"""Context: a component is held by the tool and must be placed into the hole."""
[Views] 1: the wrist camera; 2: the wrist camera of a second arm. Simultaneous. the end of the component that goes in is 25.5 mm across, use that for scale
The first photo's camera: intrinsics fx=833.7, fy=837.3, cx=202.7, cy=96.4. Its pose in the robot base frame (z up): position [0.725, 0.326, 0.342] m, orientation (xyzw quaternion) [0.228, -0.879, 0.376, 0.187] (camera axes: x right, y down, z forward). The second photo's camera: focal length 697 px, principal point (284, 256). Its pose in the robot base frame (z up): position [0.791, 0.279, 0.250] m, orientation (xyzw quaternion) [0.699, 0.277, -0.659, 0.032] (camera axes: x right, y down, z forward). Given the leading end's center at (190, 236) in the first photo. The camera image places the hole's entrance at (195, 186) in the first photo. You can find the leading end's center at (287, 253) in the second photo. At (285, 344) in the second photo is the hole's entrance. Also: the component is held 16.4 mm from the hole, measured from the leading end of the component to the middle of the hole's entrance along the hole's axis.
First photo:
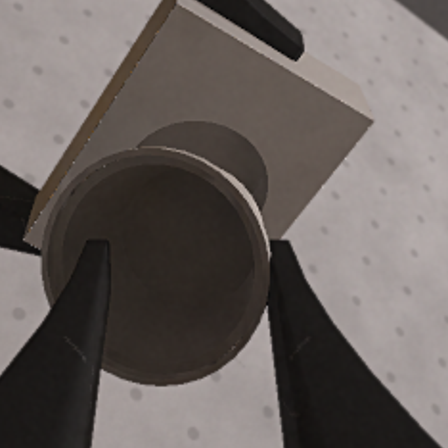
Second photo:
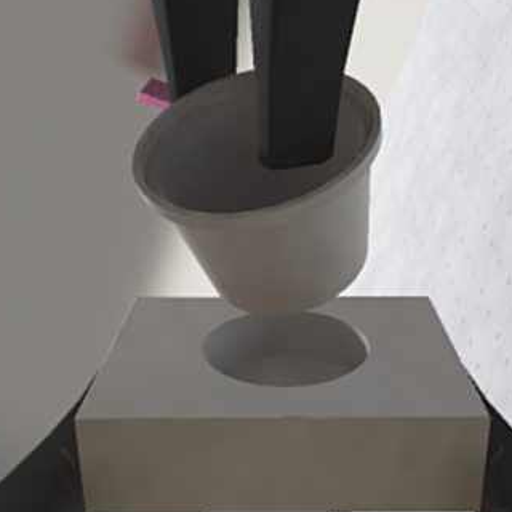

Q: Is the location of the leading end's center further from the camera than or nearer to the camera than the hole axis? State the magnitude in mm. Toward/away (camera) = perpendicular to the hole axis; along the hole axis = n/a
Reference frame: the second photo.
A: 0.8 mm nearer
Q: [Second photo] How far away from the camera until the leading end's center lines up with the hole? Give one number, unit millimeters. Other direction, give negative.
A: 0.8
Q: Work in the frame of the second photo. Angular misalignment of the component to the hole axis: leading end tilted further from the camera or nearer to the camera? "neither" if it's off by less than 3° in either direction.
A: Further
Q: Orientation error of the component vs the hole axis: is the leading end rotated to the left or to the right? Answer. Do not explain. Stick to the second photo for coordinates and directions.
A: Right
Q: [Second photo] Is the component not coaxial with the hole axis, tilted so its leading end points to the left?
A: No
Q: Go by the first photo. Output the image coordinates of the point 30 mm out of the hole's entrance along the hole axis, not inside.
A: (196, 288)
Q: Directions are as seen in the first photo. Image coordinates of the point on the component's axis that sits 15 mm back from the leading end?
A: (166, 255)
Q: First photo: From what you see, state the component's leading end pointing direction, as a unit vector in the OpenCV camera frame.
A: [0.23, -0.03, 0.97]
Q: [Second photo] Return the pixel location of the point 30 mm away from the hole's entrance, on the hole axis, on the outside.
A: (285, 166)
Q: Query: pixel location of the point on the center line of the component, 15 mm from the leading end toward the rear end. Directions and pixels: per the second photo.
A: (266, 179)
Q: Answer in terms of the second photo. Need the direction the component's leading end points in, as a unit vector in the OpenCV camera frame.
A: [0.20, 0.70, 0.69]
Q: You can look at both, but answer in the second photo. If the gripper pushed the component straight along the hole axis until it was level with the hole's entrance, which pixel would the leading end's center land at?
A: (287, 346)
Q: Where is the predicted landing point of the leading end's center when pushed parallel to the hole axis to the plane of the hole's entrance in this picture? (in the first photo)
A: (190, 185)
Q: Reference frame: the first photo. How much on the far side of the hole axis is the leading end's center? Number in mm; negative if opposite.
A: -0.2
